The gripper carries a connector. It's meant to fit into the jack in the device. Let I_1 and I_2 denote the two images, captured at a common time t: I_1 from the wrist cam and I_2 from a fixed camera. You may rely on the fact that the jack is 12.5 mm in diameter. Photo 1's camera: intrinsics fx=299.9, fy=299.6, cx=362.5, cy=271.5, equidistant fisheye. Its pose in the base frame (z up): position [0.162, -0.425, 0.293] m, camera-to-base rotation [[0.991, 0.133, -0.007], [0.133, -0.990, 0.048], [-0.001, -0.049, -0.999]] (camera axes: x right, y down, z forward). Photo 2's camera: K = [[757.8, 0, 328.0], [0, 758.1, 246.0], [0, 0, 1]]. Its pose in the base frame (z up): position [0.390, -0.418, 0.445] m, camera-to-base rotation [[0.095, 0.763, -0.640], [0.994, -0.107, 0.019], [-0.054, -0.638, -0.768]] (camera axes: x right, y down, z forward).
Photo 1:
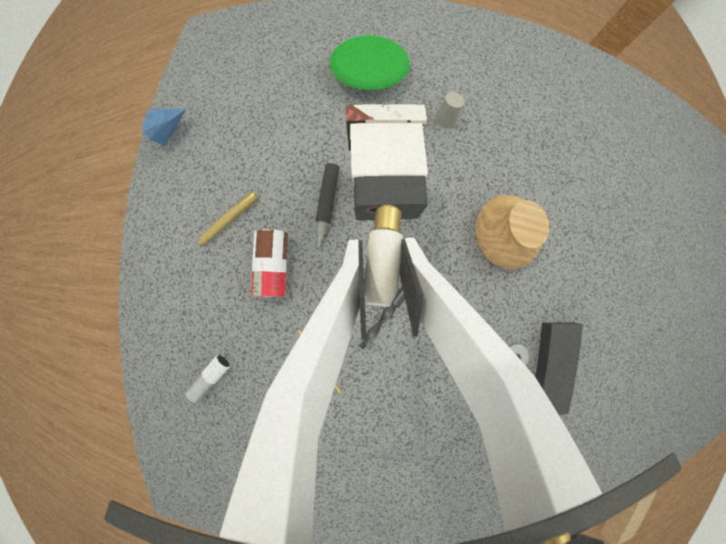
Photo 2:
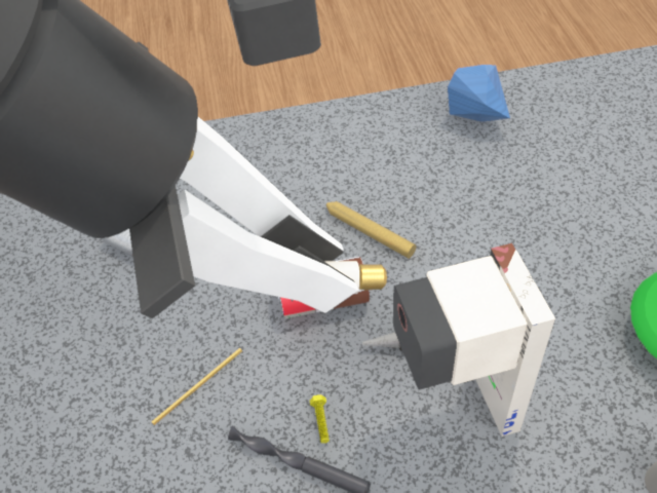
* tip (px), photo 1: (389, 208)
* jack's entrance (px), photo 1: (378, 209)
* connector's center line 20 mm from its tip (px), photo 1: (384, 247)
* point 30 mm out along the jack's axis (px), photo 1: (381, 257)
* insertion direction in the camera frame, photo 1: [-0.04, -1.00, 0.05]
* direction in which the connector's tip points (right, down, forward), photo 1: [0.12, -0.97, 0.21]
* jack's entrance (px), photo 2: (402, 317)
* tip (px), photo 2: (384, 277)
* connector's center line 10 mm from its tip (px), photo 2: (364, 277)
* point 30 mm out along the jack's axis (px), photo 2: (348, 331)
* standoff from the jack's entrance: 10.7 mm
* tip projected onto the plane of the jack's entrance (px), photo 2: (405, 271)
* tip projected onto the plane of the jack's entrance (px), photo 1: (387, 187)
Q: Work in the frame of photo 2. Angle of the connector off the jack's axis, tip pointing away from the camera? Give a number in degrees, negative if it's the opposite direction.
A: +3
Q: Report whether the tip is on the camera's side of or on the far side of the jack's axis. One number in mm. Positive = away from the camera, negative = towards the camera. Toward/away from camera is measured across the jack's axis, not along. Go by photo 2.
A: -36.5
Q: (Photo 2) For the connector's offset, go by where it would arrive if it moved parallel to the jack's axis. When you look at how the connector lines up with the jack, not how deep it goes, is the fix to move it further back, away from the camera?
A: Yes
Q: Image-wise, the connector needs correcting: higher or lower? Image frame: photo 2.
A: Lower
